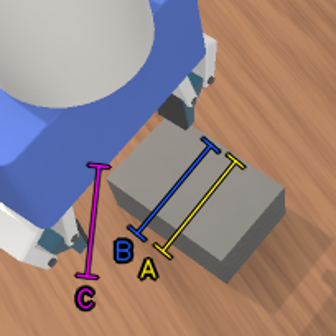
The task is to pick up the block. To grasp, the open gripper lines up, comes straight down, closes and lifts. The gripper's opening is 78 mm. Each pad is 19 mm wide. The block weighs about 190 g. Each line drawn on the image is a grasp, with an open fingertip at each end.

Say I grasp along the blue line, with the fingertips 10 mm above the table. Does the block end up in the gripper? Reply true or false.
true
